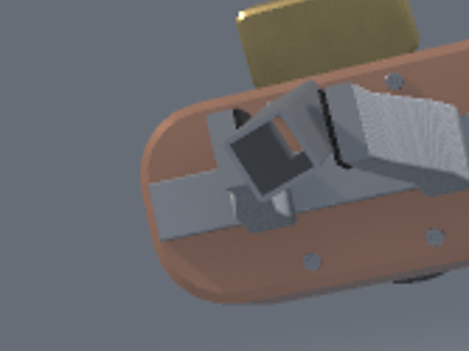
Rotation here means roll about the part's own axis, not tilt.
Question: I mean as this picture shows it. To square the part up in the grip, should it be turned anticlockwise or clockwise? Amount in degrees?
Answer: clockwise, 18°
